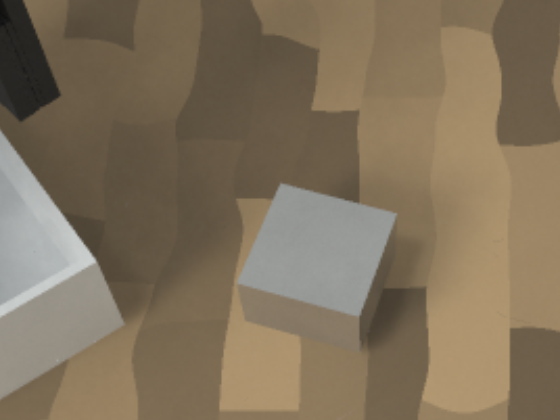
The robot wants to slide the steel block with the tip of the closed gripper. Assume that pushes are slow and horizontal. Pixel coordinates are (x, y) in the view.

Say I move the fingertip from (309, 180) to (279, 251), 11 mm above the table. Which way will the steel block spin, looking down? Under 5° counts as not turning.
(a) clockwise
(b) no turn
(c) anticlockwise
c
